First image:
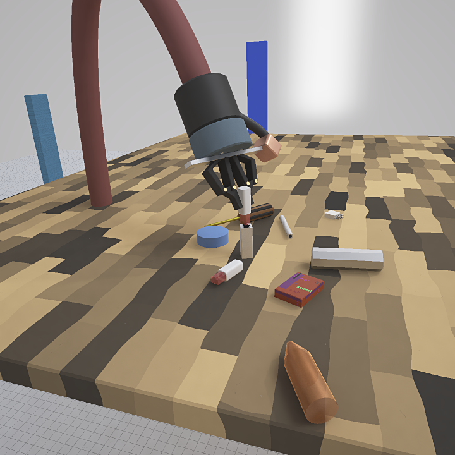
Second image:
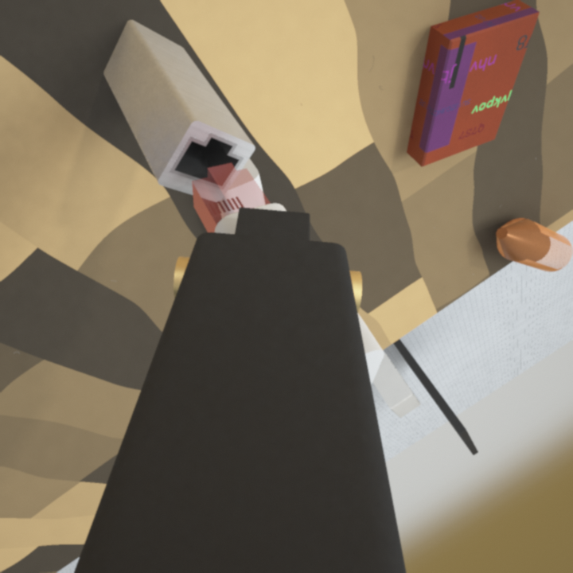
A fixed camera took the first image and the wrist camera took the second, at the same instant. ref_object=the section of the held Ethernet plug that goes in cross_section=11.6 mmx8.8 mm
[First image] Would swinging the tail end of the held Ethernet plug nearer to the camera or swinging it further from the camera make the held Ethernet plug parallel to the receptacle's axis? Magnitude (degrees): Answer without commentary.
0 deg
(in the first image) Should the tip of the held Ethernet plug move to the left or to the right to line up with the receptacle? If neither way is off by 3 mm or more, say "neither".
neither
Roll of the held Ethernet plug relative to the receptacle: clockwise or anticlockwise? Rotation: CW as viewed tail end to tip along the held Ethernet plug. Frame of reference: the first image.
anticlockwise
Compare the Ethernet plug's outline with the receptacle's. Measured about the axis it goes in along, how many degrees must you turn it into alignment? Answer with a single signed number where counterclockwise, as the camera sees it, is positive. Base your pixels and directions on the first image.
-34 degrees
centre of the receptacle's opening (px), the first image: [245, 225]
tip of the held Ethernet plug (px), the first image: [244, 223]
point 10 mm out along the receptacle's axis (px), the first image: [245, 218]
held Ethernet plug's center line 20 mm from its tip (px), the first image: [244, 209]
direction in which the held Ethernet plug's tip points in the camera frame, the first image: [0.03, 0.93, 0.37]
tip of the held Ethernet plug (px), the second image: [219, 186]
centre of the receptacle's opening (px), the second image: [207, 164]
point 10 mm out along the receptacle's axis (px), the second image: [226, 194]
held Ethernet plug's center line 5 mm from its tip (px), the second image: [228, 202]
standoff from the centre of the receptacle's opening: 4.2 mm
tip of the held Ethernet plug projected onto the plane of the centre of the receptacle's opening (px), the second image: [212, 174]
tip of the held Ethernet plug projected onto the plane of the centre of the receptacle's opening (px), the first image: [244, 226]
